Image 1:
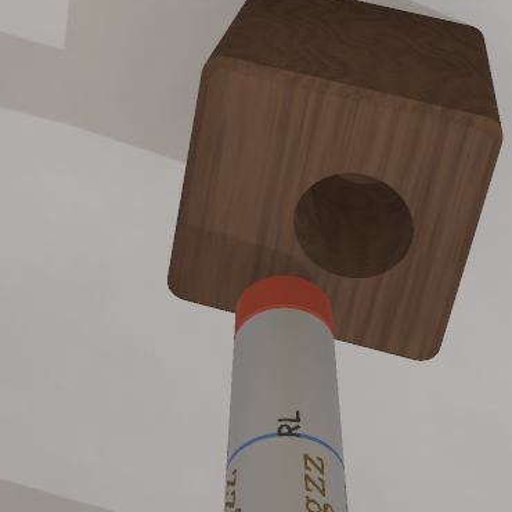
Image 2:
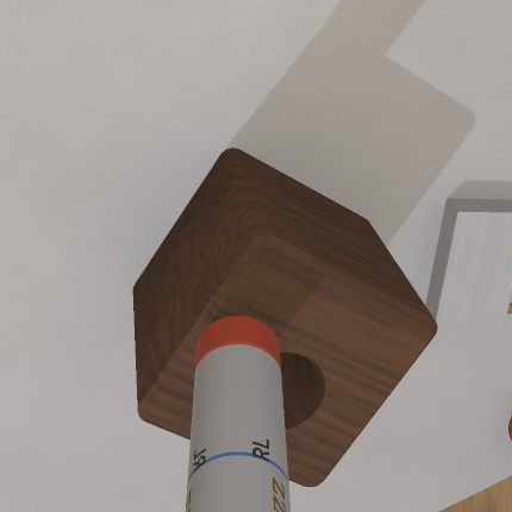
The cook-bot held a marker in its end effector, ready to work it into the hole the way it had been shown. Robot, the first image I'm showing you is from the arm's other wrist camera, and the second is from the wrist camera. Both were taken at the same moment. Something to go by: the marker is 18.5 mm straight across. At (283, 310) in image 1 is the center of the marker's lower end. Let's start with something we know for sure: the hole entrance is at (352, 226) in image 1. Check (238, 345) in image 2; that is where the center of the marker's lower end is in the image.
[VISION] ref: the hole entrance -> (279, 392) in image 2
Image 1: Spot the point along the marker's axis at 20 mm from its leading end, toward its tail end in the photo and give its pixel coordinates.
(284, 393)
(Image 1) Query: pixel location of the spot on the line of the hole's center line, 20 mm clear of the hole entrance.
(343, 290)
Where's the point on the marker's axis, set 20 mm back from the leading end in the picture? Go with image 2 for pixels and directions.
(238, 417)
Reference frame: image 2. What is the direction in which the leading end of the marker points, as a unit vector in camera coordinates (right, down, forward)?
[0.00, -0.40, 0.91]
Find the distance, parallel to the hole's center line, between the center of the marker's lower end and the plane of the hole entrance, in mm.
4.5 mm
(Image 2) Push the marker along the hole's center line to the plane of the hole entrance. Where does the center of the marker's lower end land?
(235, 333)
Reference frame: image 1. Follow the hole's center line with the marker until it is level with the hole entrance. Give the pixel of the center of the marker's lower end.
(287, 295)
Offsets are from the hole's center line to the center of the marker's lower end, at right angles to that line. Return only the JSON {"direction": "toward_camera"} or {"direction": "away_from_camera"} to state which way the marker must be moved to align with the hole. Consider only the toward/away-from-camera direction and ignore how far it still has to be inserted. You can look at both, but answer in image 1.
{"direction": "toward_camera"}
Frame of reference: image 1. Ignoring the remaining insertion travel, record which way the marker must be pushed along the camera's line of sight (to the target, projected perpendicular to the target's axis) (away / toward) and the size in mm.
Toward, 18.5 mm
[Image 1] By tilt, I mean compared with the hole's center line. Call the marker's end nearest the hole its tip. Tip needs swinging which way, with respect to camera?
Away from the camera.
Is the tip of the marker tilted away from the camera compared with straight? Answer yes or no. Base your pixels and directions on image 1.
no
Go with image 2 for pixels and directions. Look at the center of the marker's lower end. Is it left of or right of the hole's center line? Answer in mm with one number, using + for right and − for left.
-6.3
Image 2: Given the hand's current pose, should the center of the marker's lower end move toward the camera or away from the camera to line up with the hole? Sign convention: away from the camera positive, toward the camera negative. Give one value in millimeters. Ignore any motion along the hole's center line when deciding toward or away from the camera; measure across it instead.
20.0
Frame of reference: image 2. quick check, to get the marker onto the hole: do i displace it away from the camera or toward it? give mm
away from the camera, 20.0 mm
